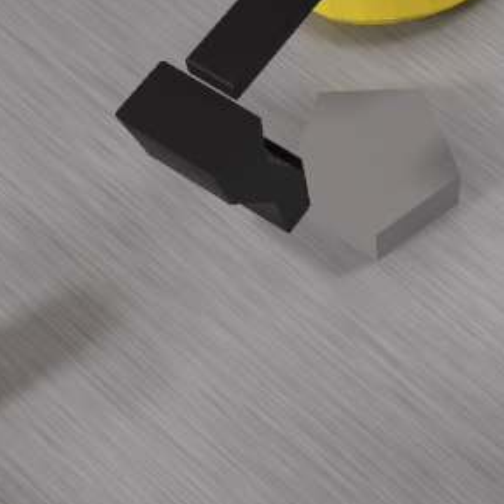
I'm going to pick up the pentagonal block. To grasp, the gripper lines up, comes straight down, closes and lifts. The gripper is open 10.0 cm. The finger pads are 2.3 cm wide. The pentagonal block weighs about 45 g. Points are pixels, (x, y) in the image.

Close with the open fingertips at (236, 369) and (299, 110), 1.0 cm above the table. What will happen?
A finger hits the pentagonal block on the way in.
